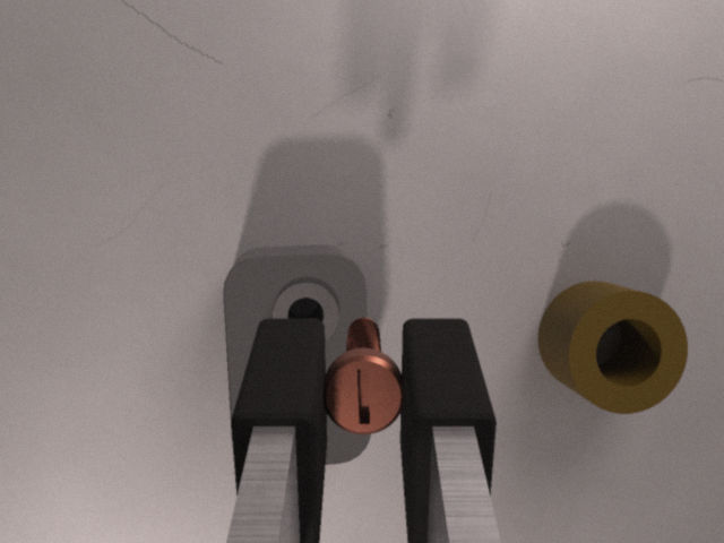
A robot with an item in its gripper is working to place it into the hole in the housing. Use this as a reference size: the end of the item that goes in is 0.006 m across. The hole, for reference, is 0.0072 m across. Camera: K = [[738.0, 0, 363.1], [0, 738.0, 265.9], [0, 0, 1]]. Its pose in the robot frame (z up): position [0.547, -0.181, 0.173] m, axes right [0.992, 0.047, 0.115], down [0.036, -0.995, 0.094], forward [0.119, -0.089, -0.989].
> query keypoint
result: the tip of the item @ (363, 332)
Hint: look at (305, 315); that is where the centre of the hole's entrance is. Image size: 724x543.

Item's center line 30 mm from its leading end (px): (363, 385)
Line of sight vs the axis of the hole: 9 degrees
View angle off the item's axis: 15 degrees
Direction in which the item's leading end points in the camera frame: [0.00, -0.16, 0.99]

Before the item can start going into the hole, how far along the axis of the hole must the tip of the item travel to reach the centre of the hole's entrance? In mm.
Unclear from nearly end-on: probably 3 to 19 mm. A side view would settle it.
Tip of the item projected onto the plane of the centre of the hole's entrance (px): (356, 320)

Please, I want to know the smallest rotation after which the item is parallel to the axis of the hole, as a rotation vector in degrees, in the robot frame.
[-4, 6, 0]

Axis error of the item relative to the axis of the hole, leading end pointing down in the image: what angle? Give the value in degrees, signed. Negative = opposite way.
-4

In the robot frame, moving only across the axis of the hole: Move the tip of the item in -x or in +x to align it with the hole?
-x

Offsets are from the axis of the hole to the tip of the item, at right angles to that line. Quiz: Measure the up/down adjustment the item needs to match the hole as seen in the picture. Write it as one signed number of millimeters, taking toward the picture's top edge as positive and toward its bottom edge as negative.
+1 mm

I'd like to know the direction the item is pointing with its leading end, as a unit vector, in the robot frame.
[0.11, 0.07, -0.99]

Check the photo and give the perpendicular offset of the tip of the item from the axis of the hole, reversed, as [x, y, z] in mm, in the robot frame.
[-10.1, 0.7, 0.0]

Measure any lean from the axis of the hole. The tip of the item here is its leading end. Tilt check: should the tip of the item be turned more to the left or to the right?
left
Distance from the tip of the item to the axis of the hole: 10 mm
